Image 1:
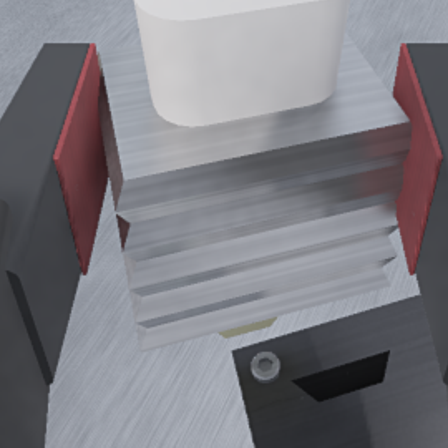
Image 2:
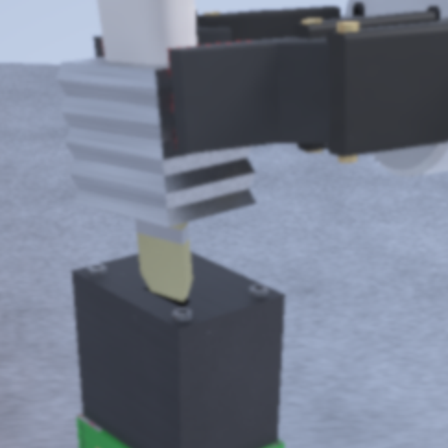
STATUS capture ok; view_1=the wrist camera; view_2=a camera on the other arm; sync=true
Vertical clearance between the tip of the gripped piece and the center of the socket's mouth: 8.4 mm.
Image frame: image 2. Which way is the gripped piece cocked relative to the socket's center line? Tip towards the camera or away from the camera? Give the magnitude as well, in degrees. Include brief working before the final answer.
Tip at (171, 294)
50 mm back along its center line: (153, 92)
If it were straight, that would be at (168, 95)
The difference has a component of 3.7 px away from the camera
At about 0.92 px/mm, that's 3.7 / 0.92 = 4.0 mm
Its upper end leans asin(4.0 / 50) = 5° that way, so its tip points towards the camera
So: Towards, 5°

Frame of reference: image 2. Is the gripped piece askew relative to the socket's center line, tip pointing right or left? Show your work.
Tip at (171, 294)
50 mm back along its center line: (153, 92)
If it were straight, that would be at (168, 95)
The difference has a component of 14.9 px left
At about 4.21 px/mm, that's 14.9 / 4.21 = 3.5 mm
Its upper end leans asin(3.5 / 50) = 4° that way, so its tip points right
So: Right

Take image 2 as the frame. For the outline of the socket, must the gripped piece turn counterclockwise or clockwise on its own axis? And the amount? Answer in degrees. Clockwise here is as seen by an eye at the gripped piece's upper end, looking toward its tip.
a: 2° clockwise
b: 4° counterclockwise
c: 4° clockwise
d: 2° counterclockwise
a

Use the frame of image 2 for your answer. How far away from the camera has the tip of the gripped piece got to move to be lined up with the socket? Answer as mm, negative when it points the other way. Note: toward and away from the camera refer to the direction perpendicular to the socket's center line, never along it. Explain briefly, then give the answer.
Image 2: tip at (171, 294), socket at (169, 296)
Image 1: tip at (245, 324), socket at (346, 378)
Let g be the gap along the axis, d the offset away from image 2's camera, and s the offset to the right in image 2
s ≈ 0.6 mm
In image 2 it looks 0.5 mm out along the axis: 0.92 g + 0.38 d = 0.5
In image 1 it looks -18.3 mm across the axis (right is positive): 0.95 d - 0.3 s = -18.3
Solving: g = 8.4 mm, d = -19.1 mm
So: 19.1

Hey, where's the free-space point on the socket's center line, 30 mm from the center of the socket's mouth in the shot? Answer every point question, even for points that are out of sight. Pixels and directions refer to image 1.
(343, 285)

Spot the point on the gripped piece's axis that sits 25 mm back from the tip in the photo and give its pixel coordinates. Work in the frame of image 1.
(245, 238)

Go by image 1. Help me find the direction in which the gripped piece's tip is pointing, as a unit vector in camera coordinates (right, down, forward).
[0.00, 0.80, 0.60]

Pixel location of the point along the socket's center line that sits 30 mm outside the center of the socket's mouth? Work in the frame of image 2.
(167, 191)

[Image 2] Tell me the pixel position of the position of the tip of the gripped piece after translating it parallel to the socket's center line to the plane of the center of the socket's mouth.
(172, 323)

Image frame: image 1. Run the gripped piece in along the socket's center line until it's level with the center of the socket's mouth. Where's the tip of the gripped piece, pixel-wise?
(249, 347)

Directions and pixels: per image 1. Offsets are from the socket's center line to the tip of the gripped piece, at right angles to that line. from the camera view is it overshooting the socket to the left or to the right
to the left

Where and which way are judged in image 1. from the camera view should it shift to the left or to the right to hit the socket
to the right
